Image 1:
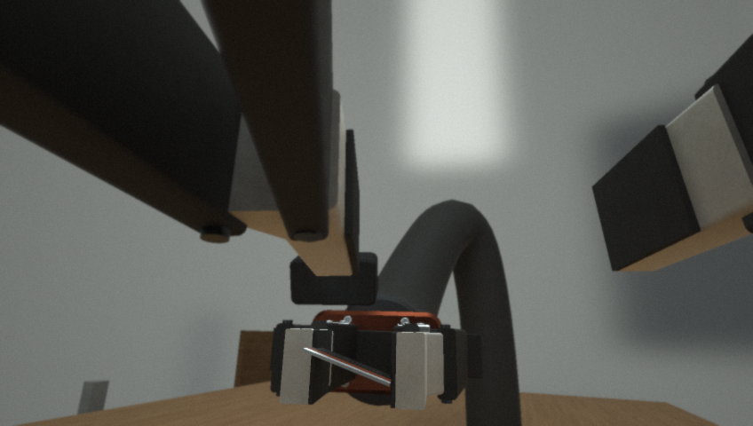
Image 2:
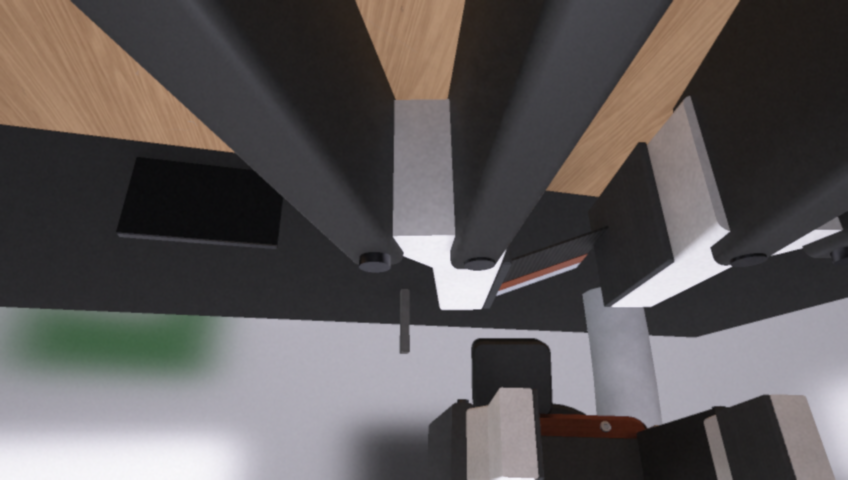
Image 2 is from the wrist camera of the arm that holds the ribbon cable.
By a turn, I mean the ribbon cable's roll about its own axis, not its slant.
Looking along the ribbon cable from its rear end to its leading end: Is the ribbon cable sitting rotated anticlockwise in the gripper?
yes
